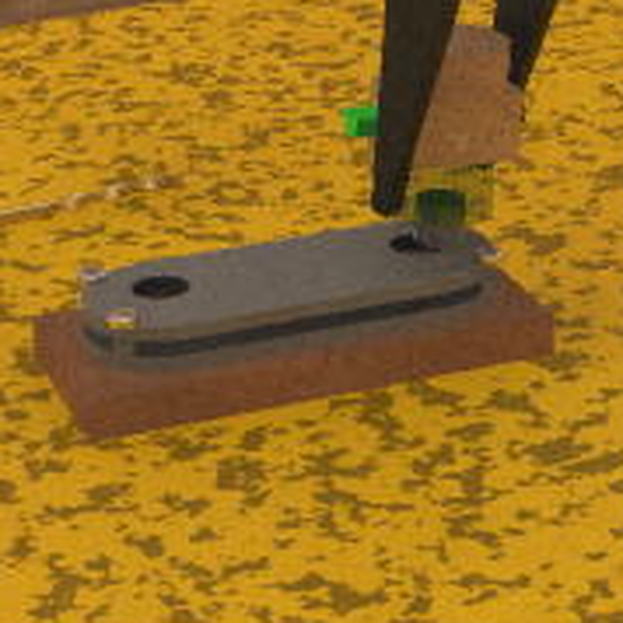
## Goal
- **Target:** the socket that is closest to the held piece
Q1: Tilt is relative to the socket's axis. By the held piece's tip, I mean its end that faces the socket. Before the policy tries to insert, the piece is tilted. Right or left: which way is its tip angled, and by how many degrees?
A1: Left, 4 degrees
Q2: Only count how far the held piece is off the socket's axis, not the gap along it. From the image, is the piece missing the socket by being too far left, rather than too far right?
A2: No
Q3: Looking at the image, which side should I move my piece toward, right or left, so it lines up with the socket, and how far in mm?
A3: Left, 5.0 mm
